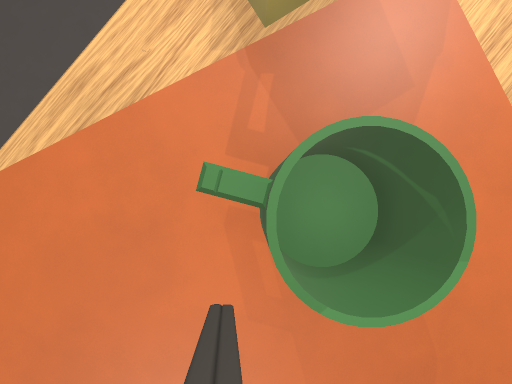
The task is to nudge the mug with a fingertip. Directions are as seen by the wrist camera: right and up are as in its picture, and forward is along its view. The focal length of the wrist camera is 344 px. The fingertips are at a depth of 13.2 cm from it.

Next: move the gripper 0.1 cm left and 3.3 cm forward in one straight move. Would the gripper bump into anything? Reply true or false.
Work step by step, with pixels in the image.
Path of the gripper's tip: (222, 315) to (228, 291)
Height above the table: 7.7 cm to 4.4 cm
Nothing is in the way.
Answer: false

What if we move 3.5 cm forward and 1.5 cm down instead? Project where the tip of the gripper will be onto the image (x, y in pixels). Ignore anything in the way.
(229, 321)

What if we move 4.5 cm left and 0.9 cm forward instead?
(113, 308)

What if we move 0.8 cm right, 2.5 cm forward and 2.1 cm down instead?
(245, 342)
